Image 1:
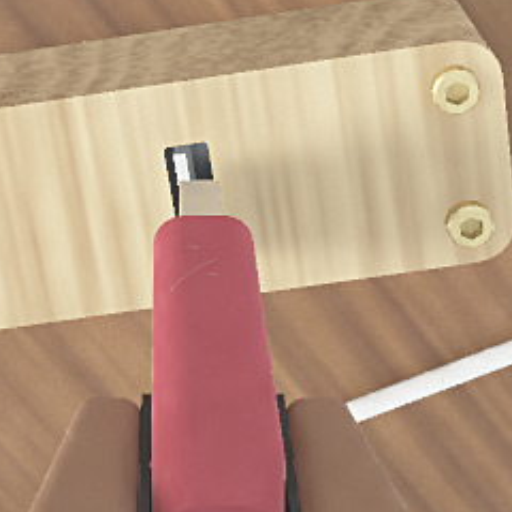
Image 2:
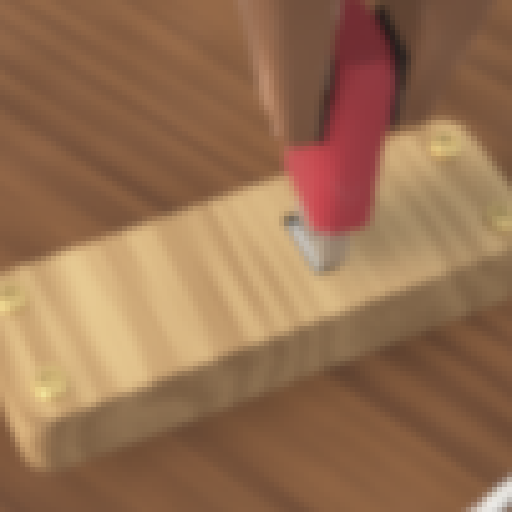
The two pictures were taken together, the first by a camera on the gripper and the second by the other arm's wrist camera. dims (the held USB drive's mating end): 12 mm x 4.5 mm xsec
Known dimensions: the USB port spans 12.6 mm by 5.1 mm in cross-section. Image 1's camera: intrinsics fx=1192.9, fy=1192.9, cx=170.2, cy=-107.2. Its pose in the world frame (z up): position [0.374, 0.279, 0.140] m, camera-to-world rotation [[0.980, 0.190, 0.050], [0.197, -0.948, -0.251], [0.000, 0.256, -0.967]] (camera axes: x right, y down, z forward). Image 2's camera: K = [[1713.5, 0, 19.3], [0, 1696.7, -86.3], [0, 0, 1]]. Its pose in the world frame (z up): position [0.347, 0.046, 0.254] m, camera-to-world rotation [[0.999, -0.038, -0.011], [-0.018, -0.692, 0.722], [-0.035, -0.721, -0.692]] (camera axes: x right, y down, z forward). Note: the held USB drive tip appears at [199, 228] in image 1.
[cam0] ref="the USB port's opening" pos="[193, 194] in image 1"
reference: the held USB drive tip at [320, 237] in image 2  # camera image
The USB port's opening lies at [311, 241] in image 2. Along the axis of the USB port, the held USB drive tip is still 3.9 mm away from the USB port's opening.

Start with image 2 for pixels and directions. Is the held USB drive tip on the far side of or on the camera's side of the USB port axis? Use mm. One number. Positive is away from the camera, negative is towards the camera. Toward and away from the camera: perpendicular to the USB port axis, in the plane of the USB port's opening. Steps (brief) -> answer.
Image 2: leading end at [320, 237], USB port at [311, 241]
Image 1: leading end at [199, 228], USB port at [193, 194]
Let g be the gap along the axis, d the offset away from image 2's camera, and s the offset to the right in image 2
s ≈ 1.4 mm
In image 2 it looks 1.0 mm out along the axis: 0.59 g + 0.81 d = 1.0
In image 1 it looks 3.7 mm out along the axis: 0.48 g - 0.77 d + 0.41 s = 3.7
Solving: g = 3.9 mm, d = -1.6 mm
Answer: -1.6
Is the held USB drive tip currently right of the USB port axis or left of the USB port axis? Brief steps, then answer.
Leading end at [320, 237], USB port at [311, 241]
Gap along the axis ≈ 3.9 mm
Pushed straight in, it lands at [318, 250]
Its miss has a component of 8.5 px right
Scale that way ≈ 6.16 px/mm
Offset = 8.5 / 6.16 = 1.4 mm
Answer: Right
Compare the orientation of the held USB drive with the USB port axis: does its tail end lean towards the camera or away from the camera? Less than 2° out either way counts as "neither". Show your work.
If it were straight, the held USB drive would be seen about 36° from end-on
It's seen about 37° from end-on
Its tail end leans 37 - 36 = 1° away from the camera, so its leading end points towards the camera
Answer: neither
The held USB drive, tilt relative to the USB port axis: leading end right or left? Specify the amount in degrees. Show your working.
Leading end at [320, 237]
30 mm back along its center line: [338, 119]
If it were straight, that would be at [337, 121]
The difference has a component of 0.4 px right
At about 6.73 px/mm, that's 0.4 / 6.73 = 0.1 mm
Its tail end leans asin(0.1 / 30) = 0° that way
Answer: 0°
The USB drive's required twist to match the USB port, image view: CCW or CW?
CCW
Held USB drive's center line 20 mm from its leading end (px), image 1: [205, 335]
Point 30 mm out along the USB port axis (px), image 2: [327, 128]
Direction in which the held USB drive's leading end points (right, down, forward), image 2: [0.03, 0.73, 0.68]
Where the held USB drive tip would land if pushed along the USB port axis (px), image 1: [198, 210]
